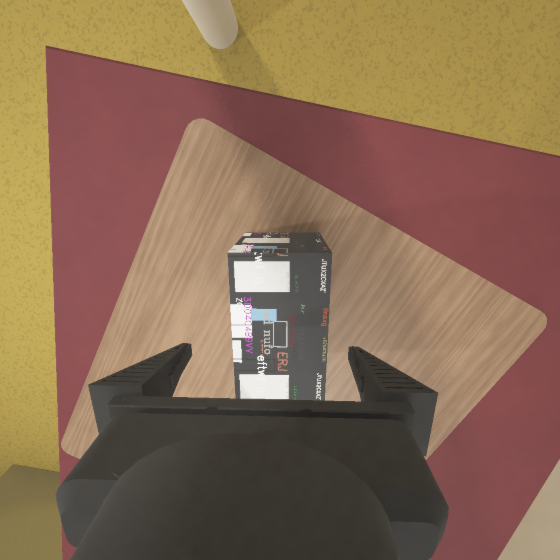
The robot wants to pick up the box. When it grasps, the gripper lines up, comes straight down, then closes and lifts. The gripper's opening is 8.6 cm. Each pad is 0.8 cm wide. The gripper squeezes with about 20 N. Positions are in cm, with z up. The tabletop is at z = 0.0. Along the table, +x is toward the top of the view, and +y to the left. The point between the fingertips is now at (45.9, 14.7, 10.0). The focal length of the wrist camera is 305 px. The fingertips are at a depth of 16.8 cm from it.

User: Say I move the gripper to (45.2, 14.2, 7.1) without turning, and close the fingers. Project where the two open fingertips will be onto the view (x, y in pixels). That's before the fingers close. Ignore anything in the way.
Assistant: (213, 335) and (346, 338)

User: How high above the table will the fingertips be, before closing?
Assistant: 7.1 cm

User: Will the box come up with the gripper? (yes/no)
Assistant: yes

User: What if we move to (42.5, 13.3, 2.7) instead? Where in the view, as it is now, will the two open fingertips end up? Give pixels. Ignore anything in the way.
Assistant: (239, 340) and (345, 342)

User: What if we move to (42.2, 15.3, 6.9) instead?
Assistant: (201, 373) and (327, 376)
